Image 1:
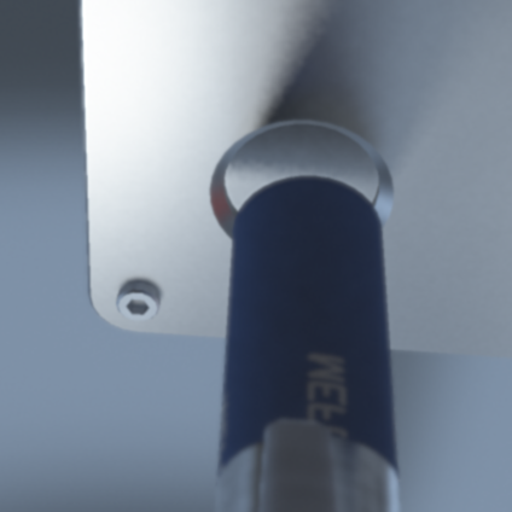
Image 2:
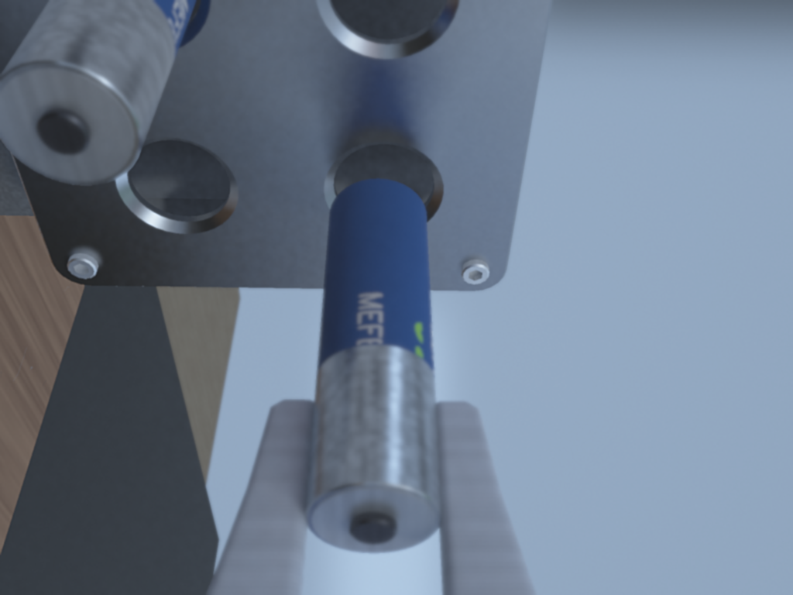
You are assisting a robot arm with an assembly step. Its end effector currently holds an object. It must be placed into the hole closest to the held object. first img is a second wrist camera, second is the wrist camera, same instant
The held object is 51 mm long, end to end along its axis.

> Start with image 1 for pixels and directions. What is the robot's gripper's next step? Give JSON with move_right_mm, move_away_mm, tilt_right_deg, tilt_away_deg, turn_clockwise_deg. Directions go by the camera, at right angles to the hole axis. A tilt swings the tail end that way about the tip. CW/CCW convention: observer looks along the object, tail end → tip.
{"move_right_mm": -0.6, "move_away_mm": 0.8, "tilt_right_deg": 0, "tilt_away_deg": 0, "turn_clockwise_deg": 0}
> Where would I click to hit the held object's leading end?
[307, 232]
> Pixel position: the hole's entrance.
[301, 196]
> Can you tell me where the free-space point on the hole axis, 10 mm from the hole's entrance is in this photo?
[301, 263]
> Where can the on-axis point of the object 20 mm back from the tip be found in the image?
[307, 385]
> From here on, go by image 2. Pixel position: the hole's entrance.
[383, 191]
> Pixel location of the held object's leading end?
[378, 216]
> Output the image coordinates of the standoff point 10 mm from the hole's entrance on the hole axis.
[383, 234]
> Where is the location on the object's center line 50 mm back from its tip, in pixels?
[373, 522]
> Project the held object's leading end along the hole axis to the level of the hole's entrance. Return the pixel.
[378, 189]
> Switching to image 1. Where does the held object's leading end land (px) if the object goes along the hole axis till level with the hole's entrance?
[307, 190]
